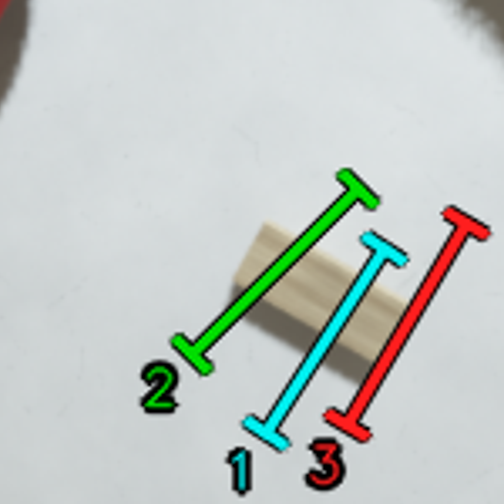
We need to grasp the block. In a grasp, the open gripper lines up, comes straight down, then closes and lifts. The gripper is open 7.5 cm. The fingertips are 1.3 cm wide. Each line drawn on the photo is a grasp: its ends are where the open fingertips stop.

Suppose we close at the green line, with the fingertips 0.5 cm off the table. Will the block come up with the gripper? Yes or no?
Yes
